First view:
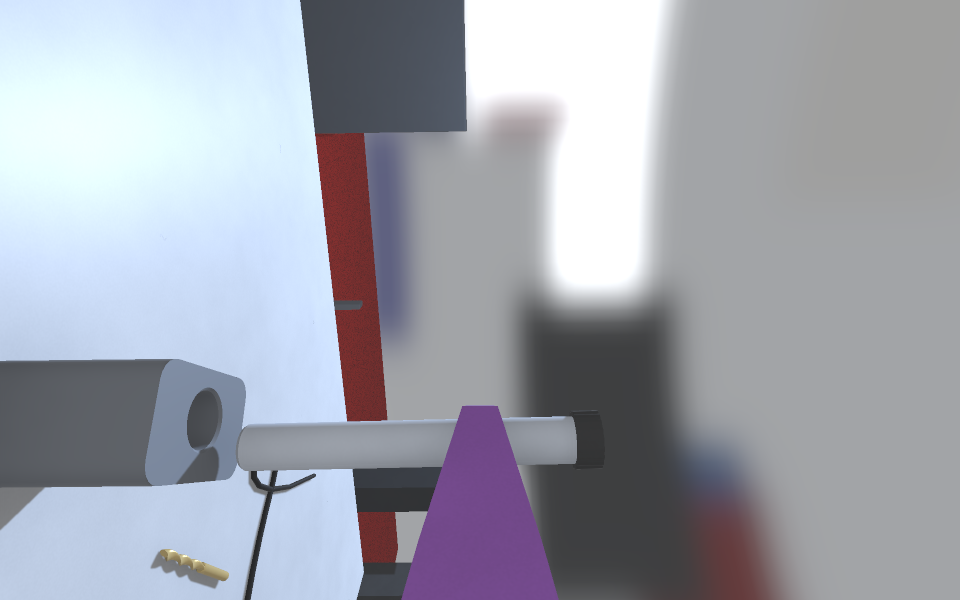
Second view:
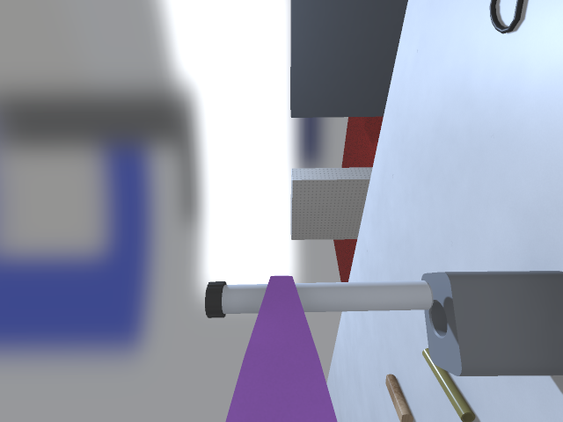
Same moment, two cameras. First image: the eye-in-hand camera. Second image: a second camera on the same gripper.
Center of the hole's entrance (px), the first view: (205, 420)
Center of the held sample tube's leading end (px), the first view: (245, 447)
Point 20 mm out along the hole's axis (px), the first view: (276, 419)
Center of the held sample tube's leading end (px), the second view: (427, 294)
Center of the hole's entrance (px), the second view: (437, 318)
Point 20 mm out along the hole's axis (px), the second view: (396, 319)
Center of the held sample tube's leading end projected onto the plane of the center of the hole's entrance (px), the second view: (441, 294)
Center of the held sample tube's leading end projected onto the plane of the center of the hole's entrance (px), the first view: (222, 447)
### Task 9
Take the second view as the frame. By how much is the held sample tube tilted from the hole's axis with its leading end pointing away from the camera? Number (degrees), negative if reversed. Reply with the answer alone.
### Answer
-1
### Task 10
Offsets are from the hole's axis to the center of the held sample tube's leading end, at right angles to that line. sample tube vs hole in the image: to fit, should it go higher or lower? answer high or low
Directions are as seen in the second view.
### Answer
low
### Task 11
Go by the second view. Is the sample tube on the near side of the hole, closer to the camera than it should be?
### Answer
Yes
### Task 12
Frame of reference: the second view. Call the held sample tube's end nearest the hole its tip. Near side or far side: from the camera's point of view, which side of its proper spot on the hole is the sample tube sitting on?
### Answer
Near side
